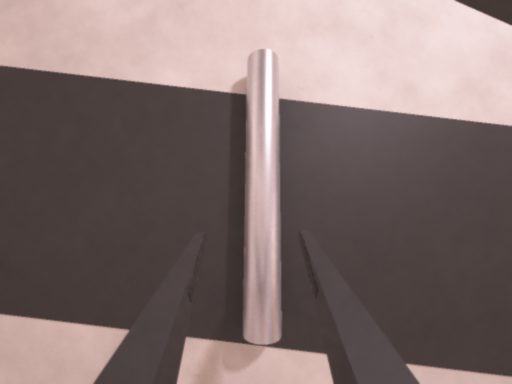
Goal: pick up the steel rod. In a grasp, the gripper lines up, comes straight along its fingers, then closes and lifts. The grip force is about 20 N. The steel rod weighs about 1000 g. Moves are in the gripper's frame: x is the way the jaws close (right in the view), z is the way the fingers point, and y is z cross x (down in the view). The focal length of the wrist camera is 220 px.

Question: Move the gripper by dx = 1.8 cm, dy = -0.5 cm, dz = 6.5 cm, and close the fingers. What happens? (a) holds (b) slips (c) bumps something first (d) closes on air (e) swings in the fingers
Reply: a

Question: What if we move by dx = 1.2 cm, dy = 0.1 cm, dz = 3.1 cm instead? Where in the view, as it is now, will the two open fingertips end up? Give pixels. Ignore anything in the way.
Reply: (231, 204) and (307, 203)

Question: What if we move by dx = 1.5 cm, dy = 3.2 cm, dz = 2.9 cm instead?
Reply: (238, 240) and (307, 239)

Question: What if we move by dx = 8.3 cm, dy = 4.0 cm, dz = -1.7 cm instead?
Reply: (348, 302) and (434, 300)

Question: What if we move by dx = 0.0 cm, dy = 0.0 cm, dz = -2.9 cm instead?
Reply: (195, 278) and (311, 276)

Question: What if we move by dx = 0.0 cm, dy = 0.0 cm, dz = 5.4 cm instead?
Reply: (218, 188) and (285, 186)

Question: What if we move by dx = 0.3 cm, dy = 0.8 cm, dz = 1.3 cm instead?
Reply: (216, 231) and (299, 230)
